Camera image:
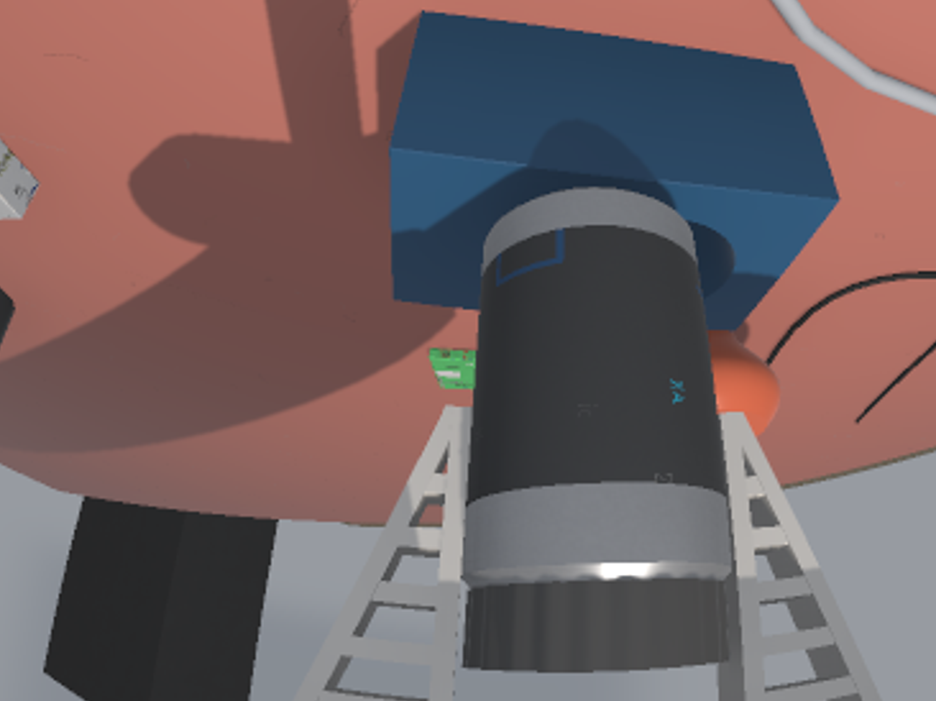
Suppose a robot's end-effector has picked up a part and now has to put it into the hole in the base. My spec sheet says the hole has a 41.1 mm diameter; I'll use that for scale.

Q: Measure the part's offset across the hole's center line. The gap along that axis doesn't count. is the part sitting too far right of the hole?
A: no
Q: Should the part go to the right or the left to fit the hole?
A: It should go to the right.
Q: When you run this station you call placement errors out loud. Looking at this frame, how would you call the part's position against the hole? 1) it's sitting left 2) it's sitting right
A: 1
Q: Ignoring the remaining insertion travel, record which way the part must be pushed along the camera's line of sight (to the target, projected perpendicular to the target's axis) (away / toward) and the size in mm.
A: Away, 22.2 mm
